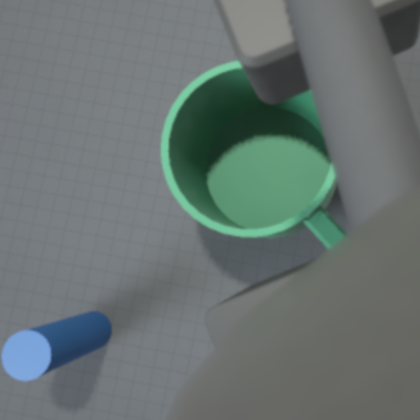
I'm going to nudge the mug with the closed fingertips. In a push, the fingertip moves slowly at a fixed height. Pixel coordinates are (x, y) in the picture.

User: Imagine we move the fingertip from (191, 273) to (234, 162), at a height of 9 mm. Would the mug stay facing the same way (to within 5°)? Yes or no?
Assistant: No
